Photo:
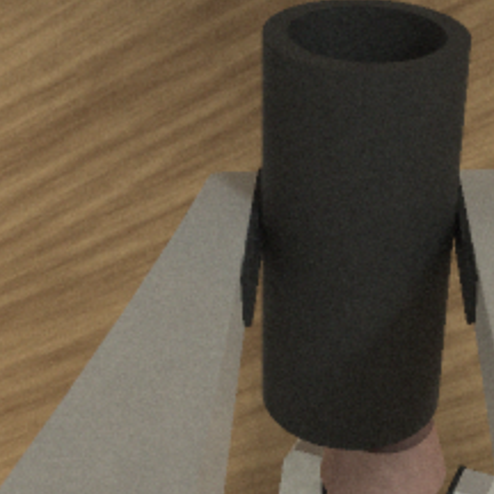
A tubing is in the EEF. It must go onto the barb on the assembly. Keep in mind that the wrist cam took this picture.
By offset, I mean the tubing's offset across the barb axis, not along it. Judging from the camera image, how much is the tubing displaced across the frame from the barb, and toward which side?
3.6 mm toward the left
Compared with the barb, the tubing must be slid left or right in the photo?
Right
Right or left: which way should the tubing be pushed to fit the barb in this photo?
It should be pushed to the right.
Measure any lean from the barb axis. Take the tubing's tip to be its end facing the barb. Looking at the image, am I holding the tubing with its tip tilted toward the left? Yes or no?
Yes
